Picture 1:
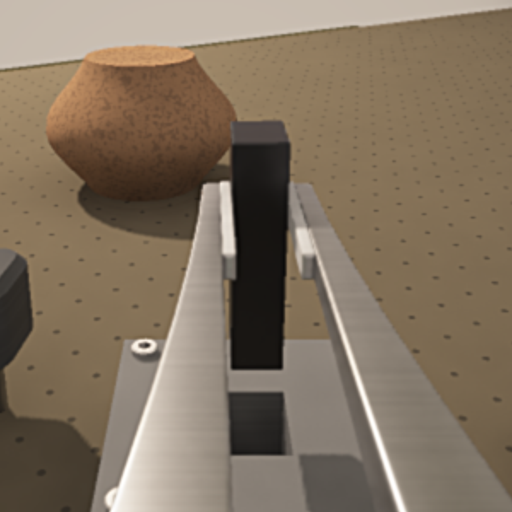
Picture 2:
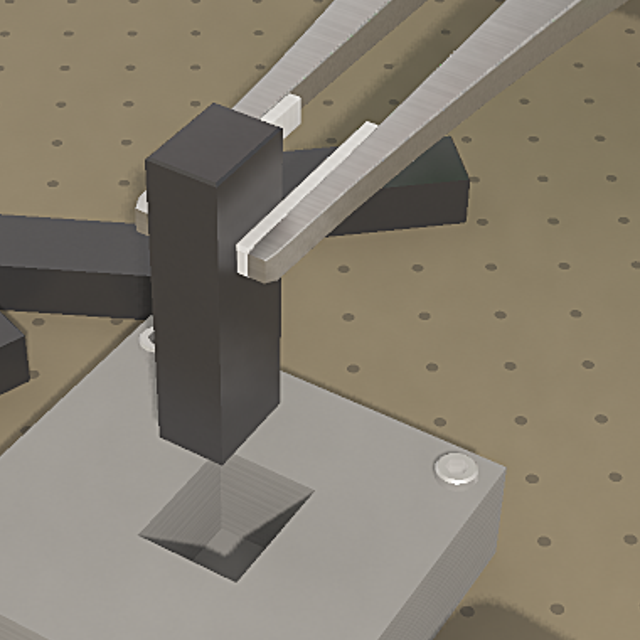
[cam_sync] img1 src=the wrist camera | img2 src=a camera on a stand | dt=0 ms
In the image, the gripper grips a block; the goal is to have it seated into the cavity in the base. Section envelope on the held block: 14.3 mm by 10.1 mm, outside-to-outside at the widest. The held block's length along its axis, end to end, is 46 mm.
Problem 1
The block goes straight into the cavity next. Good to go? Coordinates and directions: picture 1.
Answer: Yes. It's lined up and straight, so slide it straight in.
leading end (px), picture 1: [254, 350]
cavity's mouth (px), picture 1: [248, 421]
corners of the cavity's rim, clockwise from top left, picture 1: [209, 391], [283, 391], [293, 455], [209, 455]
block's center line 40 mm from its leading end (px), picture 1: [258, 163]
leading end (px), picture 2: [220, 421]
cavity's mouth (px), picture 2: [227, 512]
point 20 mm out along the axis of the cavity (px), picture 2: [225, 410]
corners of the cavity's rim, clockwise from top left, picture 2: [219, 447], [315, 490], [236, 583], [137, 535]
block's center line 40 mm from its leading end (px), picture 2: [215, 183]
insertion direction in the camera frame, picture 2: [-0.04, 0.75, 0.66]
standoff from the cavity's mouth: 17 mm
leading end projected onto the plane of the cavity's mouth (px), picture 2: [222, 510]
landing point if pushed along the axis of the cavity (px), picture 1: [253, 421]
